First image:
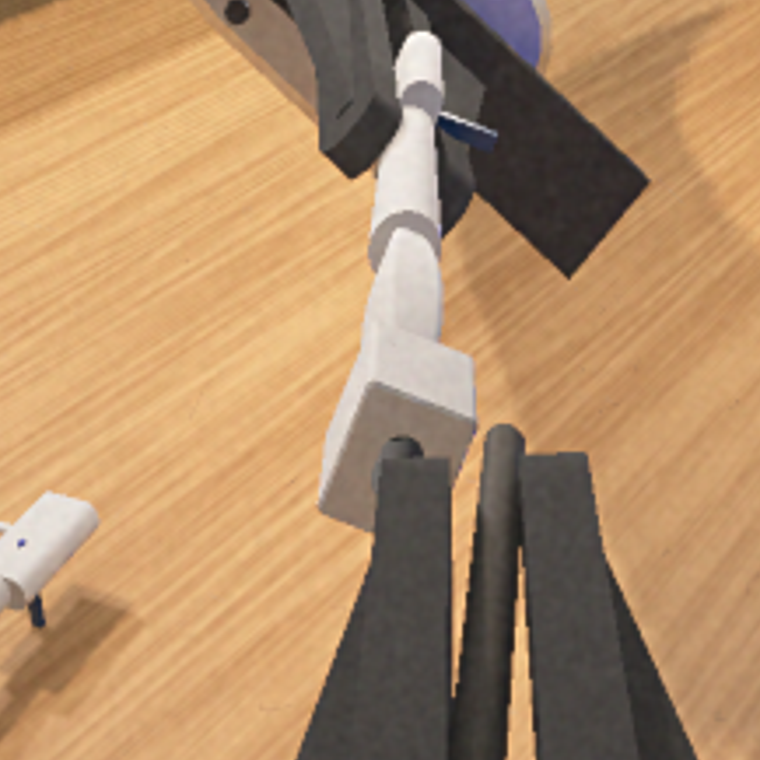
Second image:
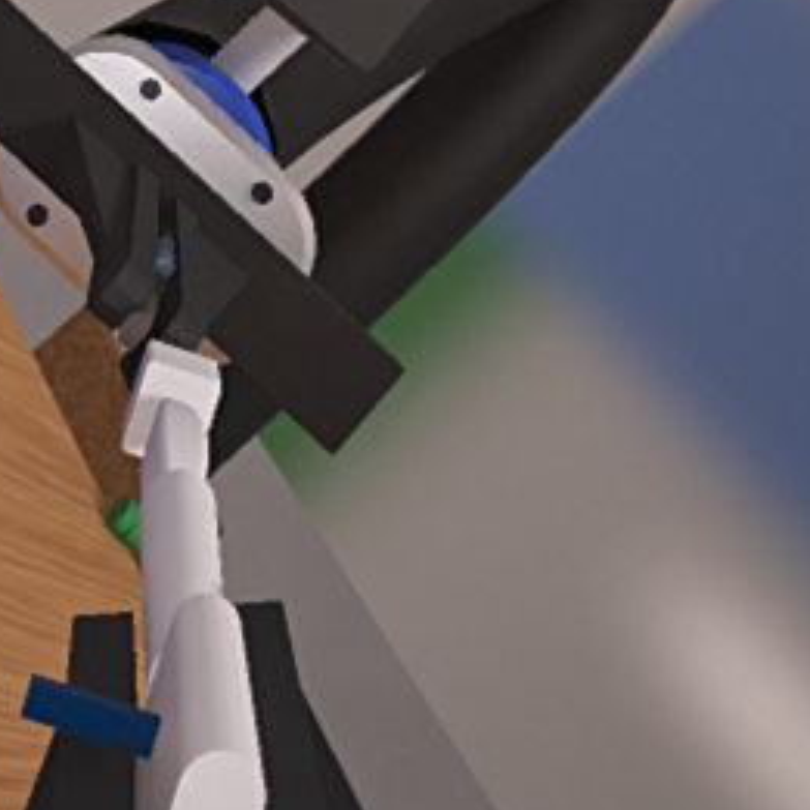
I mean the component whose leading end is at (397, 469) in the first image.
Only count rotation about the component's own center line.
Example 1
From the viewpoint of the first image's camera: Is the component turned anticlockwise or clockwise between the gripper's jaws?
anticlockwise

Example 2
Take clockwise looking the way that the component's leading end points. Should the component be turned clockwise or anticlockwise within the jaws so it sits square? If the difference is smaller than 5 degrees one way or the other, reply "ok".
anticlockwise

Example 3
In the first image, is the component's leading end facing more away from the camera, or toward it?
toward

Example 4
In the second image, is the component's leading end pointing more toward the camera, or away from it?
away
